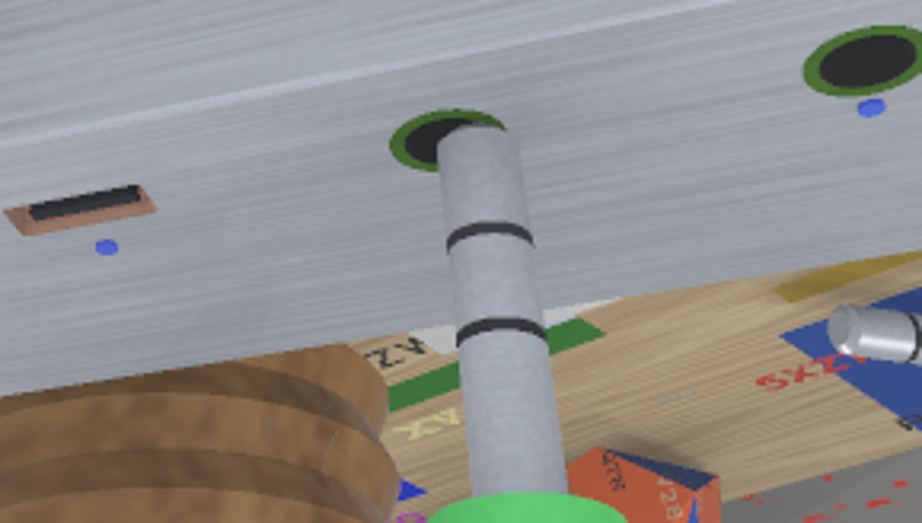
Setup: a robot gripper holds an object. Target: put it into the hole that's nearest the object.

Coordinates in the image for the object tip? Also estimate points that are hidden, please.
x=476, y=138
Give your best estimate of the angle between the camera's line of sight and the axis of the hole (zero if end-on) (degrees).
59
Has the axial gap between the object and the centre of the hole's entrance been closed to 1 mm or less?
yes
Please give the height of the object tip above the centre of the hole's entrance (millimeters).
0.3
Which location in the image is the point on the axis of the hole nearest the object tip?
x=448, y=144
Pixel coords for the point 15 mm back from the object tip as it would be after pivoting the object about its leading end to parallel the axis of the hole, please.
x=508, y=315
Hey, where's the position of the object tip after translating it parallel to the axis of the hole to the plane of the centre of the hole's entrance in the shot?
x=476, y=135
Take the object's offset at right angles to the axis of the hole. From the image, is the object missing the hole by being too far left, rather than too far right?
No
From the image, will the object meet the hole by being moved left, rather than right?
Yes
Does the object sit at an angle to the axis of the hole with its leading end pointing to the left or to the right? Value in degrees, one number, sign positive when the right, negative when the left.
3
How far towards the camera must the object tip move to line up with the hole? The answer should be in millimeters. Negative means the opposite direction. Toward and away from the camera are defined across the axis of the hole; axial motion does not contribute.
-0.3
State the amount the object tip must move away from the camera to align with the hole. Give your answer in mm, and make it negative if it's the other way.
0.3
